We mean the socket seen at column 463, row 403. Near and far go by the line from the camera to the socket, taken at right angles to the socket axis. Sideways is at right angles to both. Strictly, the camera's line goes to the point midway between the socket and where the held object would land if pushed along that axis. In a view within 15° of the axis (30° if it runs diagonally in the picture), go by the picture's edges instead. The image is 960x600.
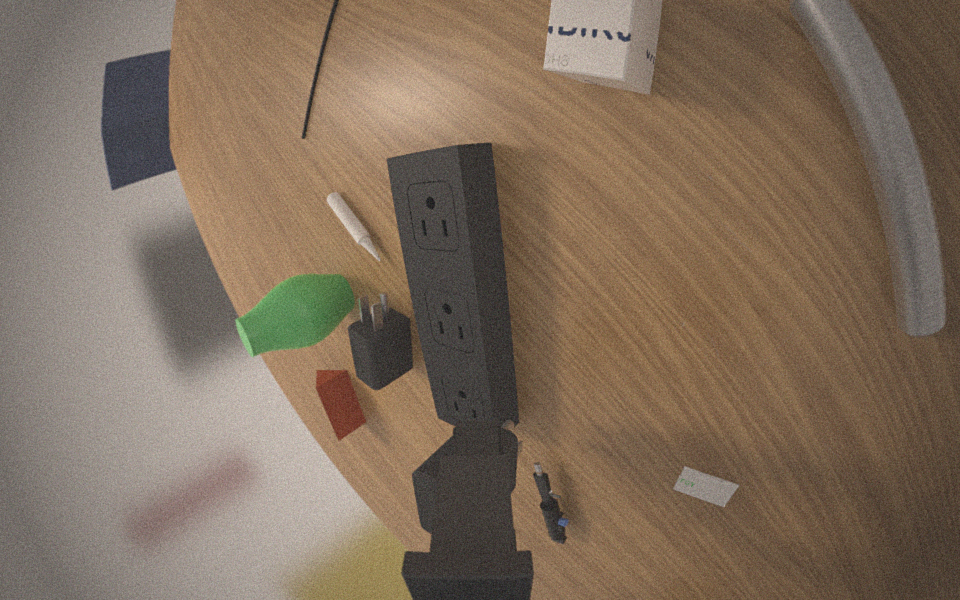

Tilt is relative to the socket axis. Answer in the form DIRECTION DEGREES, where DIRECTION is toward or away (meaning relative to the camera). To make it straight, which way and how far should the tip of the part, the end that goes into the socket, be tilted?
toward 12
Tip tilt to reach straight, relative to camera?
12° toward the camera.
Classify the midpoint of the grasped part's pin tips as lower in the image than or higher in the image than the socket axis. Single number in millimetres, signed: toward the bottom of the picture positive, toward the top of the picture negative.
27.1
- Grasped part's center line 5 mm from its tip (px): (505, 439)
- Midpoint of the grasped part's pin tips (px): (509, 433)
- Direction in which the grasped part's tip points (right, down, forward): [0.49, -0.25, 0.84]
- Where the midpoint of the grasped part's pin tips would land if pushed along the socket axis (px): (515, 427)
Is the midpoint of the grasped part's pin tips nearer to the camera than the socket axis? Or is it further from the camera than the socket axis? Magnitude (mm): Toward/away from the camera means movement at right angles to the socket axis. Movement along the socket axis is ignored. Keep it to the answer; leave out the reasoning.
Nearer, 18.5 mm
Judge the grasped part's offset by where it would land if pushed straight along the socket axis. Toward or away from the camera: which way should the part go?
Away from the camera
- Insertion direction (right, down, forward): [0.61, -0.37, 0.70]
